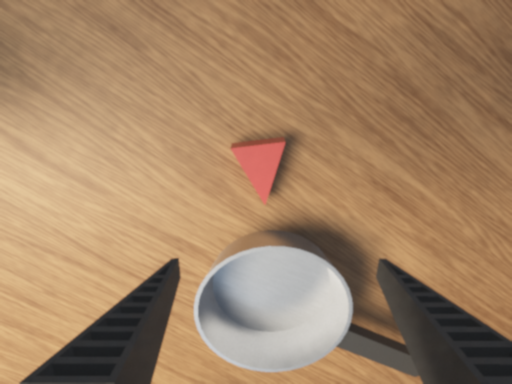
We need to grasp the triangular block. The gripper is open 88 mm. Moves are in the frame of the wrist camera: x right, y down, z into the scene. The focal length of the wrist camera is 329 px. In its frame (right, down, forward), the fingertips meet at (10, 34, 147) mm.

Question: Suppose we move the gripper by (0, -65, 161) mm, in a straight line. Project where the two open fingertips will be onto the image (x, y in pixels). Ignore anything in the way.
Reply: (219, 158) and (313, 158)

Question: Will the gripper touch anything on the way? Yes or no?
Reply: Yes

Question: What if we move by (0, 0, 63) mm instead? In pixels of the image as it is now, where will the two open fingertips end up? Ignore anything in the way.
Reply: (202, 245) and (341, 245)

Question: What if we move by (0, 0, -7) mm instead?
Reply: (175, 271) and (383, 272)
